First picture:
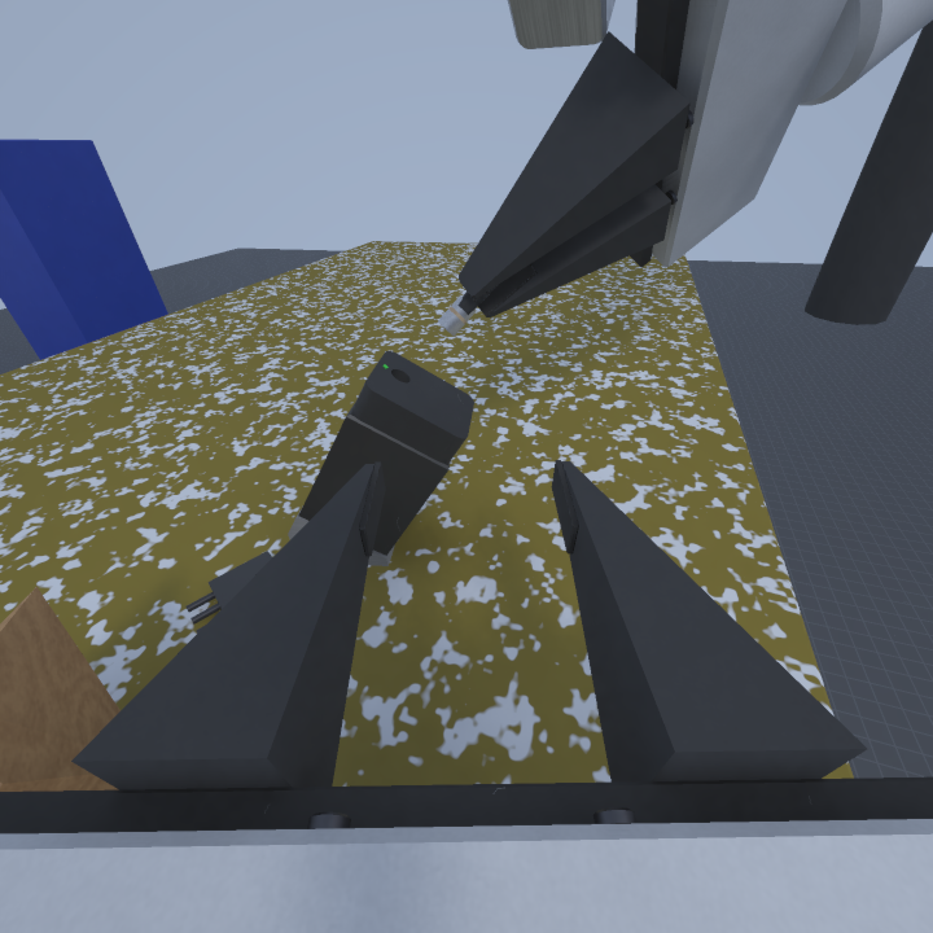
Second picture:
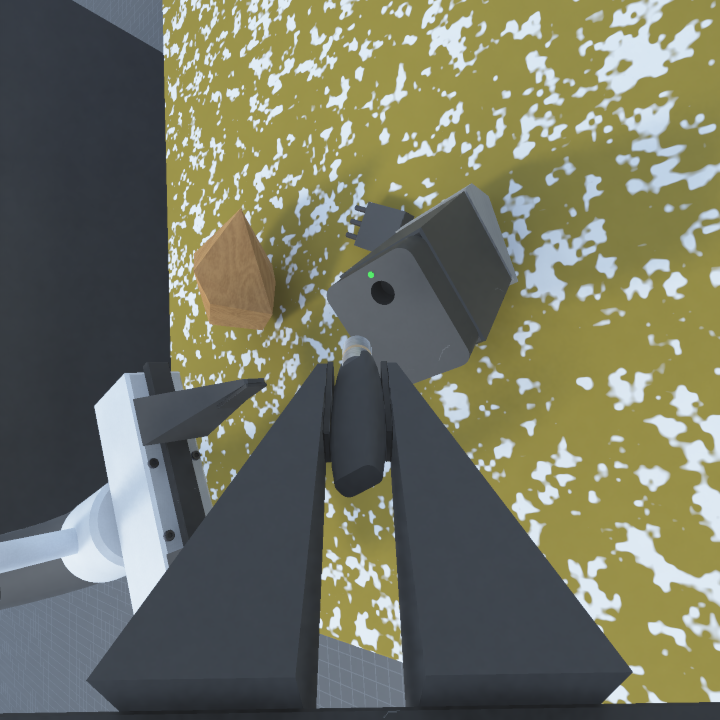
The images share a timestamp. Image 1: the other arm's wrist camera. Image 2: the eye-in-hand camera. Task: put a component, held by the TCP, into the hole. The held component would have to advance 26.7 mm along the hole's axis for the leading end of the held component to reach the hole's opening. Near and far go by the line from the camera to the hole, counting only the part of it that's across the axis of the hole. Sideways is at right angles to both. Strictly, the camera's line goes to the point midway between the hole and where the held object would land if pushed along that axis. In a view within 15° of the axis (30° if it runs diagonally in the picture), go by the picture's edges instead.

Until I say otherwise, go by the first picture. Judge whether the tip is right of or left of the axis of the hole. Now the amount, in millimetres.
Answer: Right, 6.3 mm
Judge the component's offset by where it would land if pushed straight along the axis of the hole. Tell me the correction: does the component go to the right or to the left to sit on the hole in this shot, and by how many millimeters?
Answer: To the left, 6.3 millimeters
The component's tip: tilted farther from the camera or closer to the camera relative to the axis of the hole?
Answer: Closer
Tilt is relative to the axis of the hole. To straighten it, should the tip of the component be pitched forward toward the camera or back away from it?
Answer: The tip should be pitched back away from the camera.
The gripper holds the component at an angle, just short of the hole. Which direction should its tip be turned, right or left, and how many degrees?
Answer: Right, 12 degrees
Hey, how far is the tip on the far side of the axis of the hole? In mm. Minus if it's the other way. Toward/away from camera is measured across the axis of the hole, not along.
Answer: -0.9
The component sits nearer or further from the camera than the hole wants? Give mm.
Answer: Nearer, 0.9 mm.
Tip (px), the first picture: (445, 329)
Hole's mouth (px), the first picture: (400, 375)
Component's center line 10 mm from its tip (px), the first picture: (464, 308)
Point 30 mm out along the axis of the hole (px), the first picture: (435, 311)
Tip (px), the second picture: (357, 347)
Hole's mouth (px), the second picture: (382, 293)
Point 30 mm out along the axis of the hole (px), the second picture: (342, 332)
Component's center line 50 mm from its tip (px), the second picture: (358, 472)
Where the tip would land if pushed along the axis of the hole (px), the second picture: (390, 310)
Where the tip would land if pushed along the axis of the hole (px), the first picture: (414, 384)
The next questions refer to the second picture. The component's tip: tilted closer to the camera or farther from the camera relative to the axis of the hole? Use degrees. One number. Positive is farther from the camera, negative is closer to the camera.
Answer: 17
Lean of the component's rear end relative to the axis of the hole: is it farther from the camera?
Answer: No
